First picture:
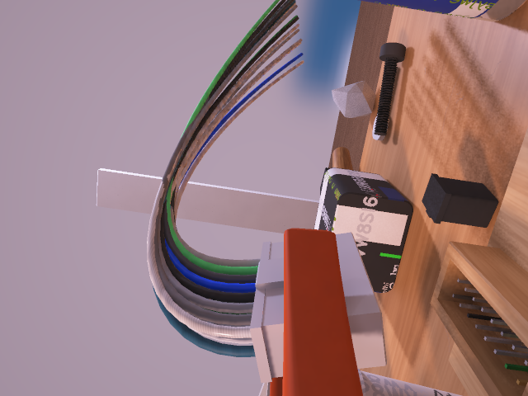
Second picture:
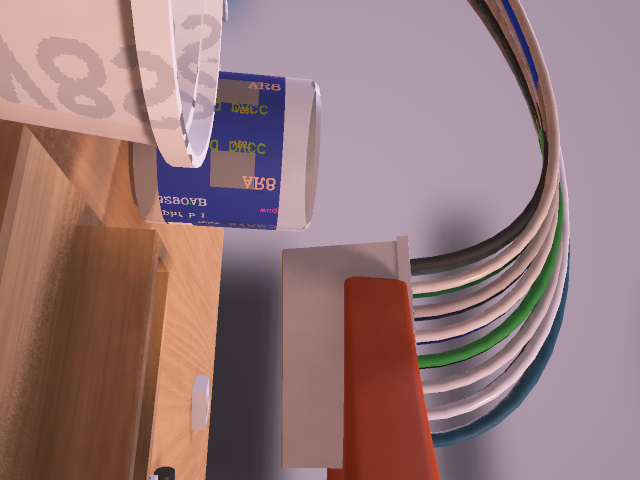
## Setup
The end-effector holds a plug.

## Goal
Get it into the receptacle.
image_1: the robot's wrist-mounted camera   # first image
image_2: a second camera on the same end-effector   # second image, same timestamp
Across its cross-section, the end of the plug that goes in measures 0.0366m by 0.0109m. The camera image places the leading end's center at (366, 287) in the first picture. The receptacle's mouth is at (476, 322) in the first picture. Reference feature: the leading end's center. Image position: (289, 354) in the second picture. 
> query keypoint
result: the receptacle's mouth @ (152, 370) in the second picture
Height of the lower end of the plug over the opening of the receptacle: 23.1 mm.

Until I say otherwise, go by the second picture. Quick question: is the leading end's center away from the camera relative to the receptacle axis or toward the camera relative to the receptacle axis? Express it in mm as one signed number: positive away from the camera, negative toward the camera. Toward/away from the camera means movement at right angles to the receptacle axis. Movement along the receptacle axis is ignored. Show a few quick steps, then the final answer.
The second picture: leading end at (289, 354), receptacle at (152, 370)
The first picture: leading end at (366, 287), receptacle at (476, 322)
Let g be the gap along the axis, d the offset away from the second picture's camera, and s the offset downward in the second picture
s ≈ -3.3 mm
In the second picture it looks 23.3 mm out along the axis: 0.98 g + 0.18 d = 23.3
In the first picture it looks -4.1 mm across the axis (down is positive): -0.9 d + 0.43 s = -4.1
Solving: g = 23.2 mm, d = 3.0 mm
=> 3.0
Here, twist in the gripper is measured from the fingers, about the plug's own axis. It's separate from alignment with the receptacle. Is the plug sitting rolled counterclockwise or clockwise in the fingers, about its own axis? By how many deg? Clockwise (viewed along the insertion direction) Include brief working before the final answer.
Across its leading end, its midline runs from (289, 464) to (289, 257)
Square in the fingers, that would run from (275, 455) to (299, 278)
So it's rolled about 28° counterclockwise
=> counterclockwise, 28°
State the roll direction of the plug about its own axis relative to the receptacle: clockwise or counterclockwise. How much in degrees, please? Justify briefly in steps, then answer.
Across its leading end, its midline runs from (289, 464) to (289, 257)
Matched to the receptacle, that would run from (288, 464) to (289, 257)
So it's rolled about 1° counterclockwise
=> counterclockwise, 1°
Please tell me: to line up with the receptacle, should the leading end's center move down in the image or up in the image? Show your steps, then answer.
Leading end at (289, 354), receptacle at (152, 370)
Gap along the axis ≈ 23.1 mm
Pushed straight in, it lands at (157, 350)
Its miss has a component of 19.8 px up in the image
Scale that way ≈ 5.99 px/mm
Offset = 19.8 / 5.99 = 3.3 mm
=> down
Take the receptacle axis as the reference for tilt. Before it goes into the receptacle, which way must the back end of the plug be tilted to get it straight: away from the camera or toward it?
The back end must be tilted 18° away from the camera.
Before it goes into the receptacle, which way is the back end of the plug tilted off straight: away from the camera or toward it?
The back end is tilted 18° toward the camera.
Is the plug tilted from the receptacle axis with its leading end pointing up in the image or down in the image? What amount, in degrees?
down, 3°
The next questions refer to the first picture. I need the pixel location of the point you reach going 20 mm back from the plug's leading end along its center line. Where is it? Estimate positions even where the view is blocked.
(274, 298)
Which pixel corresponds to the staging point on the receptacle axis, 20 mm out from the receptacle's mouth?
(382, 309)
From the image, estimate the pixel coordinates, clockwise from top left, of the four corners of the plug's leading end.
(352, 232), (381, 311), (387, 365), (357, 271)
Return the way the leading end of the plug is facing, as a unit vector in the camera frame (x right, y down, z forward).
[0.98, -0.15, -0.10]
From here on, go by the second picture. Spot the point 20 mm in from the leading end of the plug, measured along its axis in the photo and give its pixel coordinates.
(400, 350)
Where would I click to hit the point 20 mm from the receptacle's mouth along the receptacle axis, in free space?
(271, 373)
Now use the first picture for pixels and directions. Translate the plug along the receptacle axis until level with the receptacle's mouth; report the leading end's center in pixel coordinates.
(473, 302)
